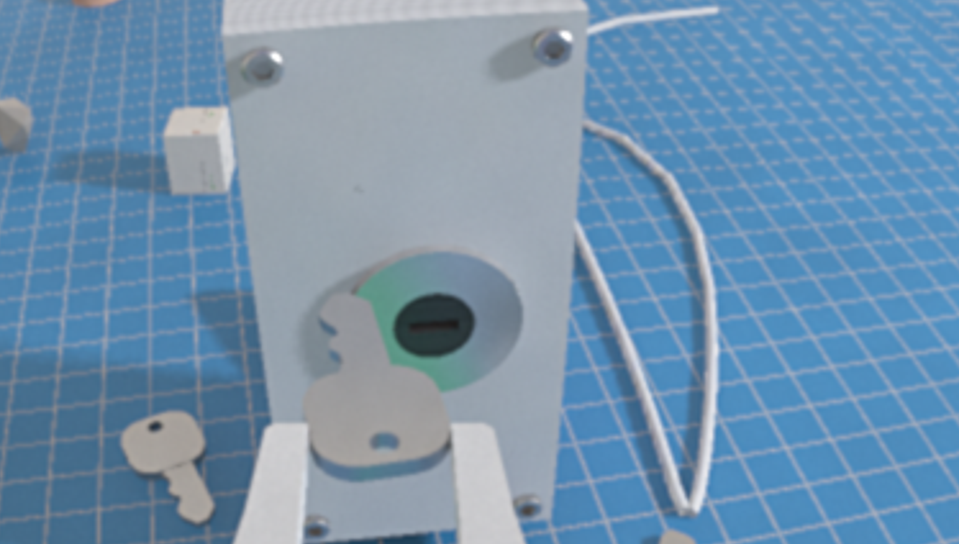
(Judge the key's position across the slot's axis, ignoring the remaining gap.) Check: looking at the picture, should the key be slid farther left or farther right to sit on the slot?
Farther right
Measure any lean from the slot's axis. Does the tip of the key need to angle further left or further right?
Further right
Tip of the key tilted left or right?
Left
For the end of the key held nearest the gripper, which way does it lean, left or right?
right
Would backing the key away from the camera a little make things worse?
No
